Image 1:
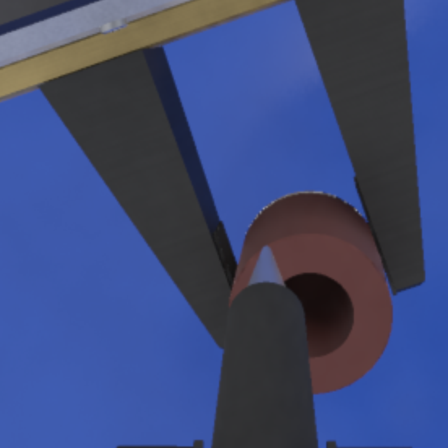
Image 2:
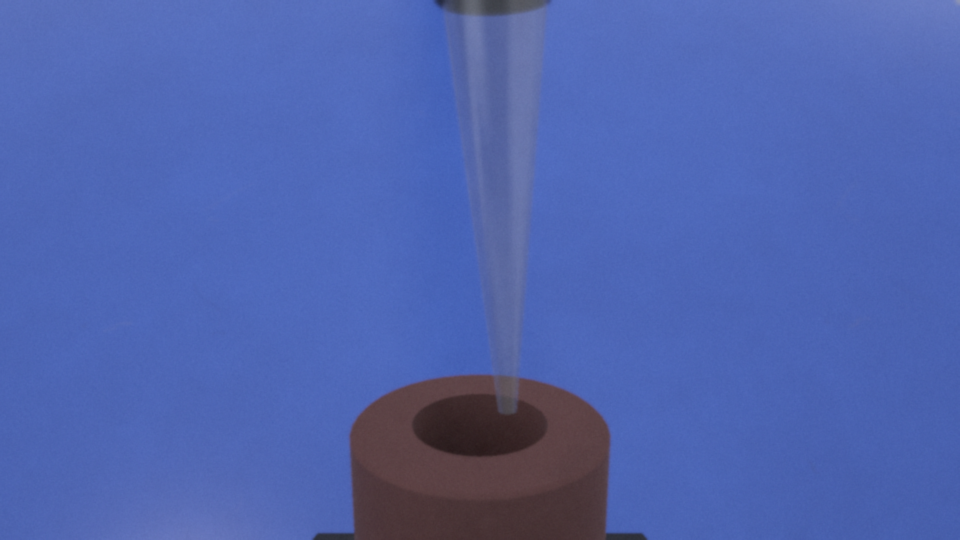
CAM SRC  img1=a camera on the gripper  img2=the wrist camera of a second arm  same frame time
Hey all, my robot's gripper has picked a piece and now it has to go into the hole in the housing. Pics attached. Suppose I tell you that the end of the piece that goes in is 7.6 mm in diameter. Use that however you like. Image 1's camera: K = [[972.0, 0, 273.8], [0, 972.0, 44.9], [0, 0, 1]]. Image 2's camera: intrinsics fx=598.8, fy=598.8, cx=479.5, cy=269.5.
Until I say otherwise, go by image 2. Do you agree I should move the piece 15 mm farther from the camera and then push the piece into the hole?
Not yet. Swing the piece's rear end 2° right, pivoting on its leading end. Then make that move, and guide it straight in.
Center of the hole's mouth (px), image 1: (310, 315)
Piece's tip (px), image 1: (266, 250)
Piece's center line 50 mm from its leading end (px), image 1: (265, 372)
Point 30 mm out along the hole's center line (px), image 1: (311, 387)
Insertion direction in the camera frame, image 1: [0.03, -0.07, 1.00]
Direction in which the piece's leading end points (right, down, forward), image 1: [-0.01, -0.06, 1.00]
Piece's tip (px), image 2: (507, 410)
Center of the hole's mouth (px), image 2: (479, 421)
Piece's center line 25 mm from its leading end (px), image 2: (497, 100)
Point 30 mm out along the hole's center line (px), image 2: (479, 148)
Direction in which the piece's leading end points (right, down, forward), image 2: [0.04, 0.98, 0.20]
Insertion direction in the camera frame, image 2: [0.00, 0.98, 0.21]
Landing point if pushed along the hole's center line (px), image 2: (506, 503)
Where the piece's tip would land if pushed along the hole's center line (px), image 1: (268, 236)
